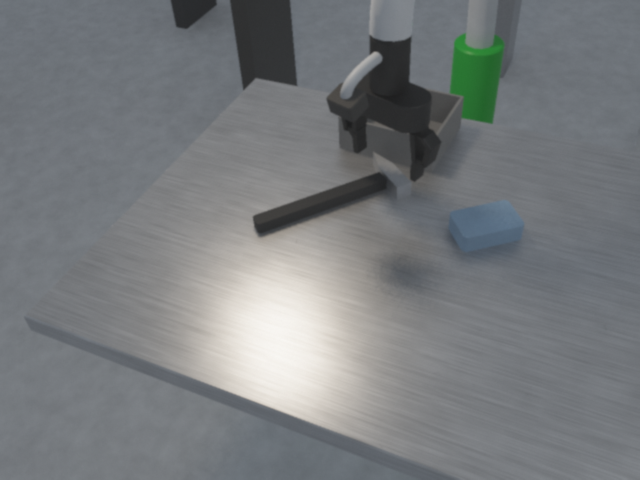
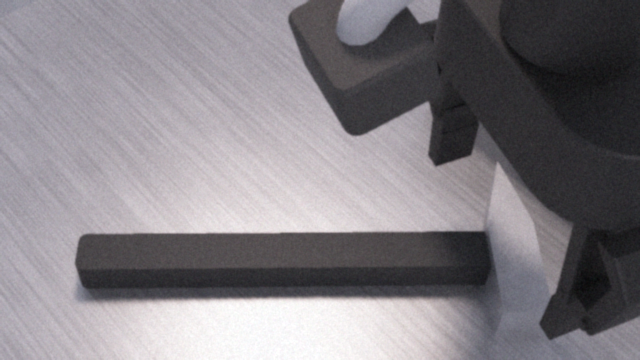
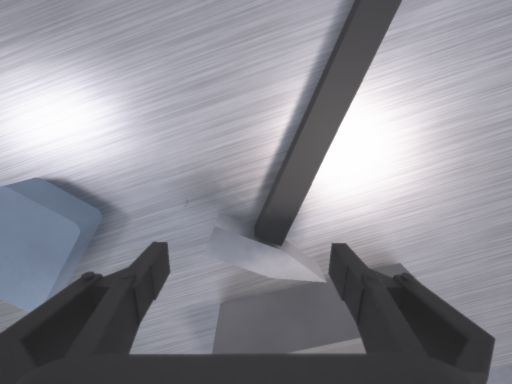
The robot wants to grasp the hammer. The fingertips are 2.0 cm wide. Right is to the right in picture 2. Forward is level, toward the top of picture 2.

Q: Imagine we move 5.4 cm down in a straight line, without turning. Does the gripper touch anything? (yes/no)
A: yes
